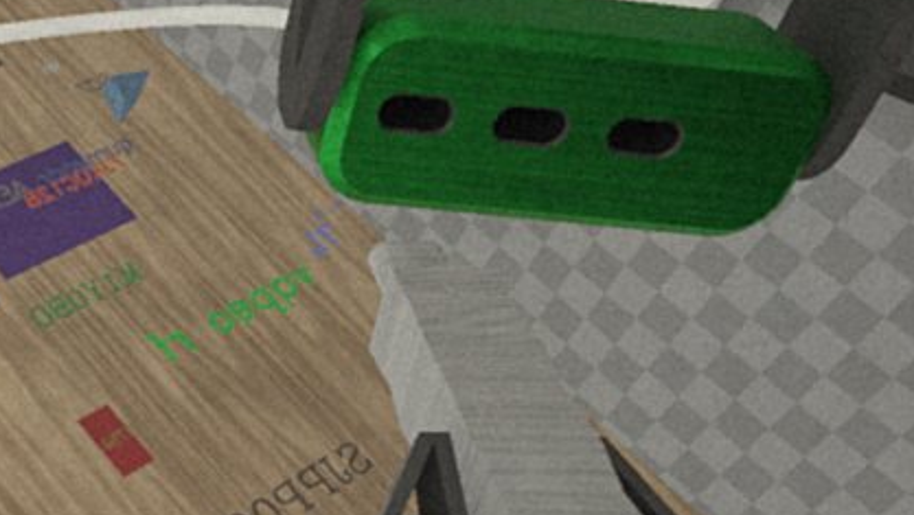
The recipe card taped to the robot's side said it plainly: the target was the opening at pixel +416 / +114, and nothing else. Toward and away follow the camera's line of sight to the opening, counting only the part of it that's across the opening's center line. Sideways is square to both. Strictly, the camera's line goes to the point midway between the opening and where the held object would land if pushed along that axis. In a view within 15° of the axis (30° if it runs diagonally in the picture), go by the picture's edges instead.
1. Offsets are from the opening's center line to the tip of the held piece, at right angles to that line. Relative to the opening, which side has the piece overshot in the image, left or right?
Left
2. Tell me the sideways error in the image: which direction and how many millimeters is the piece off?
Left, 8.6 mm
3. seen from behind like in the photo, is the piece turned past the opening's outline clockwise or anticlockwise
anticlockwise
